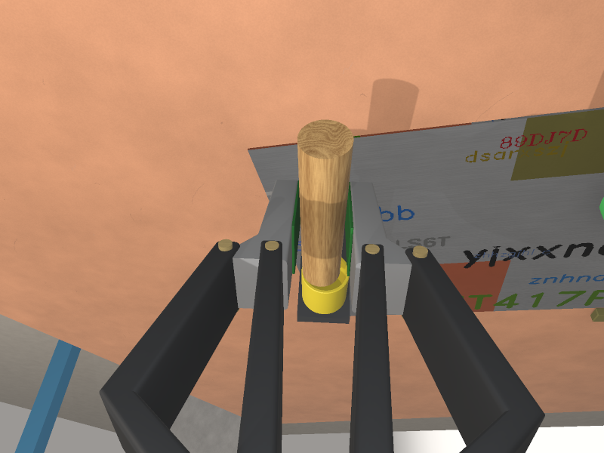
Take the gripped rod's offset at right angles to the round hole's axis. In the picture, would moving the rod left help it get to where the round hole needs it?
No
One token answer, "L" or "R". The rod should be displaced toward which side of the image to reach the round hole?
R
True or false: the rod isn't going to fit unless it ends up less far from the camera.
False
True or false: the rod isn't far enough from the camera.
True
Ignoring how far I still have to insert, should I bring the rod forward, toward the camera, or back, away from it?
I should bring it back.
